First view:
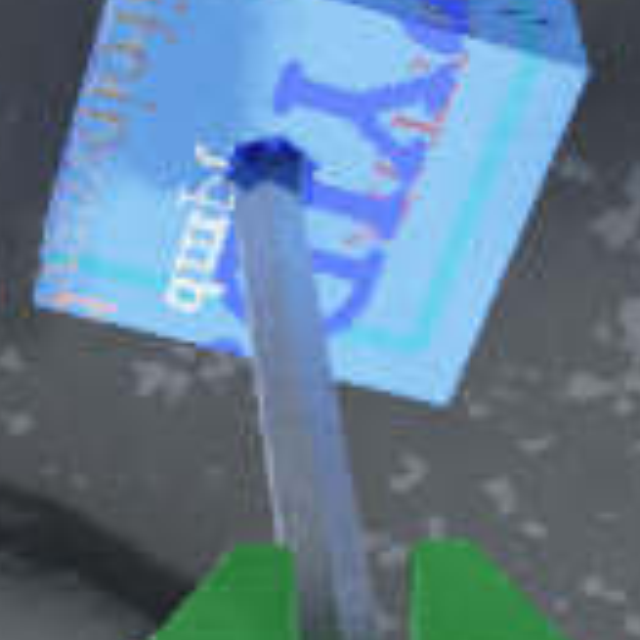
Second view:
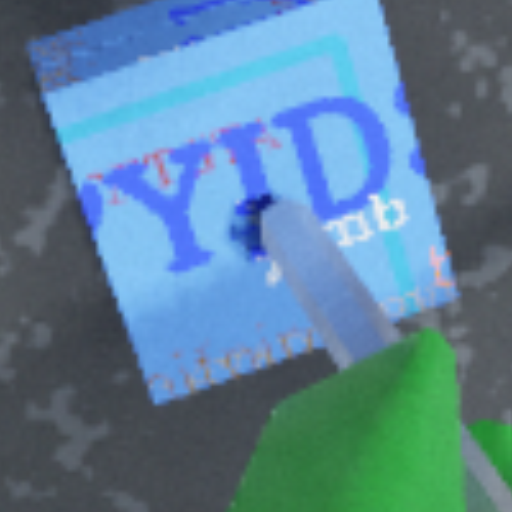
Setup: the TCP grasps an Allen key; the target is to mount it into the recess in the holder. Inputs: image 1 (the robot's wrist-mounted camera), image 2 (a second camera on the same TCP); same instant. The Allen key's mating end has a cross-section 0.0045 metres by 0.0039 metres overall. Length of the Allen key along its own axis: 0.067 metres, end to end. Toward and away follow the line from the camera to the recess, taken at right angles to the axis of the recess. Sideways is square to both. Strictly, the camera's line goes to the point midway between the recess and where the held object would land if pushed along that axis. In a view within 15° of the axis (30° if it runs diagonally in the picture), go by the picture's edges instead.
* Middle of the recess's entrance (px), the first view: [271, 175]
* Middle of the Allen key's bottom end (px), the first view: [266, 210]
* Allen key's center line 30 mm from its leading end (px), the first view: [321, 552]
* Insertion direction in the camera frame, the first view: [-0.03, -0.61, 0.79]
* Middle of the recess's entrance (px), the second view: [261, 226]
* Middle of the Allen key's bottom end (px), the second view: [285, 223]
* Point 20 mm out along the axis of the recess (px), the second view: [322, 352]
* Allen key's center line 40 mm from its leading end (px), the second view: [429, 443]
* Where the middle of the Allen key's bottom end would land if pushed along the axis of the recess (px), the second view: [281, 216]
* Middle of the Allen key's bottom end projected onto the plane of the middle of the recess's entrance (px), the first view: [267, 199]

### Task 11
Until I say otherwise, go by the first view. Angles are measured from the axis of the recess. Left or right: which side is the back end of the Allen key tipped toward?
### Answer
Right

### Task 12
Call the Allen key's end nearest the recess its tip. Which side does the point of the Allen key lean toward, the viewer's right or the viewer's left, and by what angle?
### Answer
The viewer's left, 5°

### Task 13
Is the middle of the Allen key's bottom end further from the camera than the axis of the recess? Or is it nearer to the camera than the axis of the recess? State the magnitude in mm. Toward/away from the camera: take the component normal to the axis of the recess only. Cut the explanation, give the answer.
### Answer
Further, 1.7 mm

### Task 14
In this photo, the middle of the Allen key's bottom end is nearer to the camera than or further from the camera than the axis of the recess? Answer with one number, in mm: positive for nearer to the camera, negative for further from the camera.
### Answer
-1.7

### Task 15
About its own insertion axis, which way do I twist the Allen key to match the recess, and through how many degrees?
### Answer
Clockwise, through 15 degrees.

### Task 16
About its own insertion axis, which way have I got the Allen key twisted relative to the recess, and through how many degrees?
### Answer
Counterclockwise, through 15 degrees.

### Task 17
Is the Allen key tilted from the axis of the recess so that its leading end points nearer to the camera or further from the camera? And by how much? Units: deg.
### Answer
Nearer, 3°

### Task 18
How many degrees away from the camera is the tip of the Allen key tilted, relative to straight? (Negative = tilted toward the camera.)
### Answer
-3°

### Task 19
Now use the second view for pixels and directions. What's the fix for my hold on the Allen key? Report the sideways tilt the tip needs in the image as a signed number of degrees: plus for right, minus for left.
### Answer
2°

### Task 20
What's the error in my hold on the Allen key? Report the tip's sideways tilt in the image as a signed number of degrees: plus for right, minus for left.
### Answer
-2°
